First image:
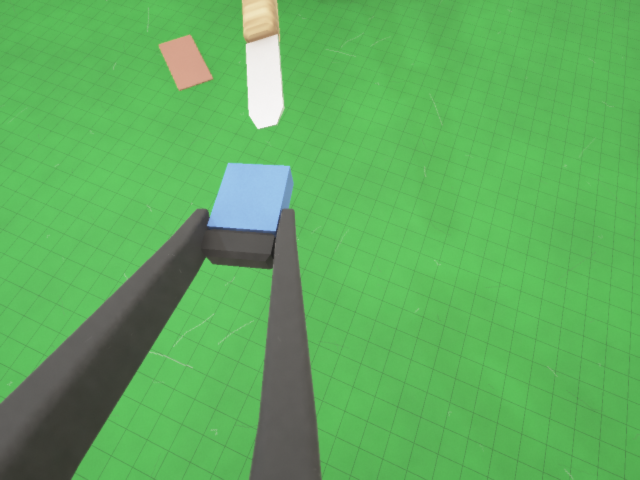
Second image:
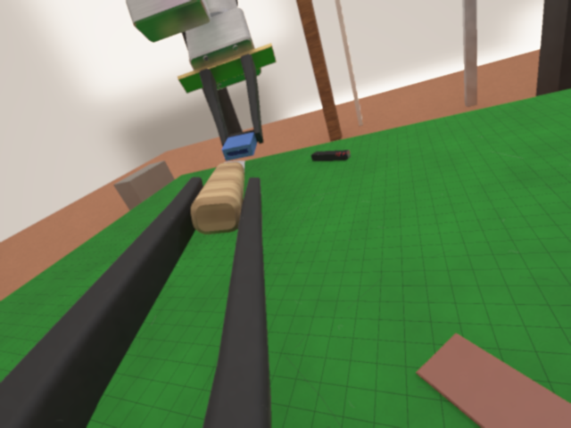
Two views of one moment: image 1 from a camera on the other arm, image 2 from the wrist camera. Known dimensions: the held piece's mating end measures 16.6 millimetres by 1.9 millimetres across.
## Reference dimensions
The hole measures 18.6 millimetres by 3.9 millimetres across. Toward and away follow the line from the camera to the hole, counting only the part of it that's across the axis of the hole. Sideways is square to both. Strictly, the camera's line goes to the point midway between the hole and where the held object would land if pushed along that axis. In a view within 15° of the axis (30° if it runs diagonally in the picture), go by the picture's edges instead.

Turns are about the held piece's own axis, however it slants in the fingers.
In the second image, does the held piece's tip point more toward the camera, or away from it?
Away
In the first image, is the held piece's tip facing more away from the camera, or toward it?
Toward
